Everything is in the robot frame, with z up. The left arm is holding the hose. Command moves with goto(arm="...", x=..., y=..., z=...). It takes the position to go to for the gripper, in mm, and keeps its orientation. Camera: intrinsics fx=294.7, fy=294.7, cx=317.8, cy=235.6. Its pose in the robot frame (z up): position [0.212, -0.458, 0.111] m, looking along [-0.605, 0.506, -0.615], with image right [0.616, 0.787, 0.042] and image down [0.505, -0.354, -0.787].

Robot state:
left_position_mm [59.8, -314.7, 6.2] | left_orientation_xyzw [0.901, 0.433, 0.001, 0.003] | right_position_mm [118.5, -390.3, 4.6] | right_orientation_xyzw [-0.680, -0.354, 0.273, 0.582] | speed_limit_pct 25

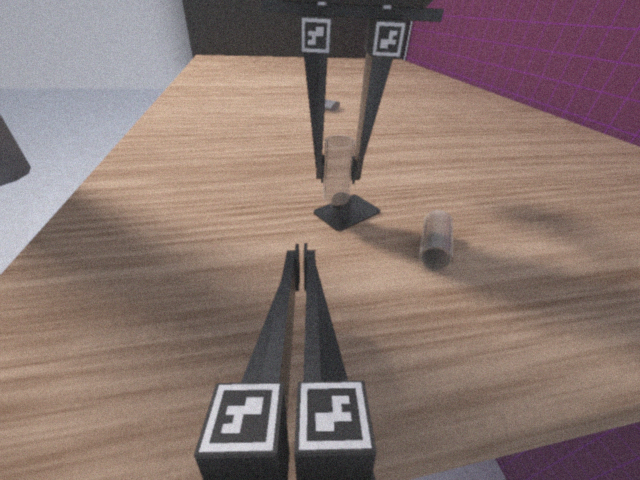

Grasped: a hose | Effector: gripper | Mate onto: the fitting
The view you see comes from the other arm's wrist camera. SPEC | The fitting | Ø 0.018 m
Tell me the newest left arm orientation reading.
[0.901, 0.433, 0.001, 0.003]
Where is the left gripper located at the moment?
[59.8, -314.7, 6.2]
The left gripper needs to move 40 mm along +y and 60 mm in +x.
goto(arm="left", x=119.8, y=-274.7, z=6.2)
